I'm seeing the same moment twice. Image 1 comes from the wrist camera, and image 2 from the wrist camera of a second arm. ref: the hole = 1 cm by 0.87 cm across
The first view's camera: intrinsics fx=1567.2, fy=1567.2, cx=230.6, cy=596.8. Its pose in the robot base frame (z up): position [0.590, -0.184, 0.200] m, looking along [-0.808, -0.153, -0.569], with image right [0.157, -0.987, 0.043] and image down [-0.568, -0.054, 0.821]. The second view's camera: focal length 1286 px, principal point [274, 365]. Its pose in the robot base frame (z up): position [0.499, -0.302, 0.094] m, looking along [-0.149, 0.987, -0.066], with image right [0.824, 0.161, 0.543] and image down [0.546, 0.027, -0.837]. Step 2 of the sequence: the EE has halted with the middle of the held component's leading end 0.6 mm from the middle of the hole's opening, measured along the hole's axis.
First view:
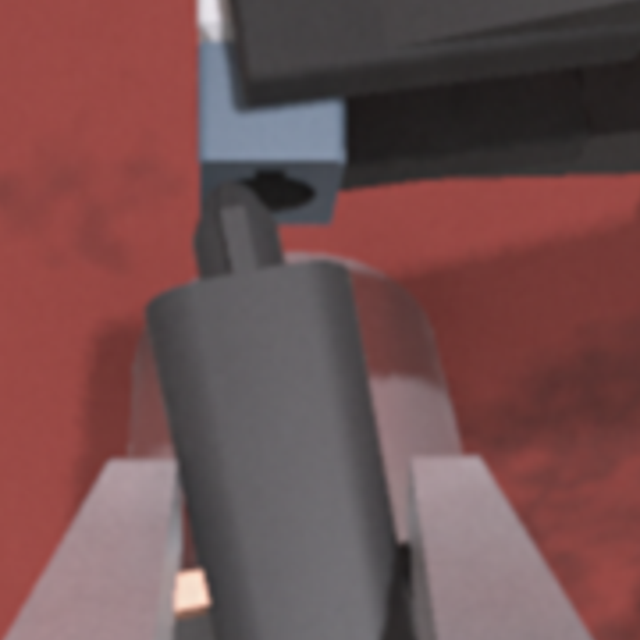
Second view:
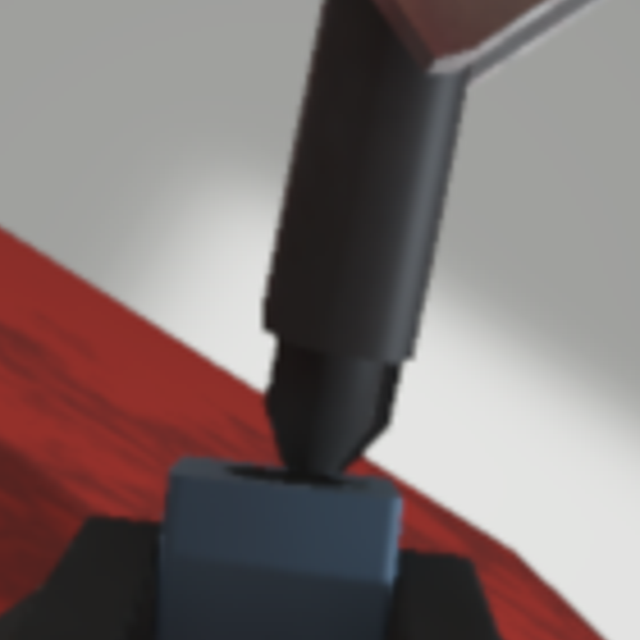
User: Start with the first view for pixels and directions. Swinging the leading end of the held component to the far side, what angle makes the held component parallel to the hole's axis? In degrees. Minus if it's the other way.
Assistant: -4
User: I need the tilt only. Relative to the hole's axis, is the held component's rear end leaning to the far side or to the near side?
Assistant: Near side
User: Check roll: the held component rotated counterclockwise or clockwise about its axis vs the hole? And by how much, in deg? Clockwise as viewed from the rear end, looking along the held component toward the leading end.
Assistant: 3° counterclockwise
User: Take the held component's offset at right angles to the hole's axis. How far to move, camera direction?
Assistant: 2 mm away from the camera.
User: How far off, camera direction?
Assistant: 2 mm too close to the camera.
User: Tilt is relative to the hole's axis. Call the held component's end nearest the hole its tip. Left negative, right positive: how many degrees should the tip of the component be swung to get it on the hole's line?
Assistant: 10°
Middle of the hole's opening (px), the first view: [268, 195]
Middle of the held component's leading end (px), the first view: [227, 194]
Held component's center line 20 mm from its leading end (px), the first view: [265, 388]
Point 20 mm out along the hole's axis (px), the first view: [269, 395]
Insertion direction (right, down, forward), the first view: [0.00, -0.99, 0.14]
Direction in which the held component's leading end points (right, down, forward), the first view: [-0.18, -0.96, 0.21]
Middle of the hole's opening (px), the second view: [286, 476]
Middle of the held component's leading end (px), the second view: [307, 465]
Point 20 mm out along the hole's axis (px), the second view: [315, 203]
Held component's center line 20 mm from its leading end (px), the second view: [358, 206]
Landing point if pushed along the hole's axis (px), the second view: [306, 472]
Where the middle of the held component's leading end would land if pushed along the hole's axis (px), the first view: [227, 188]
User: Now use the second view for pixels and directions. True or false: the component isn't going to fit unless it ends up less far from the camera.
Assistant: True
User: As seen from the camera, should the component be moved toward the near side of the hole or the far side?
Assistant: near
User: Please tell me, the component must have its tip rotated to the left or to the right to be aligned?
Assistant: To the right.
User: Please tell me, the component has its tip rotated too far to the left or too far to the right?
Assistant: Too far to the left.
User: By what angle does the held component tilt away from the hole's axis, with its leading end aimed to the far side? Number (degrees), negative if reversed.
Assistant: 10
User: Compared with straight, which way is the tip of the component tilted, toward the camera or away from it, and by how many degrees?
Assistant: Away from the camera, 10°
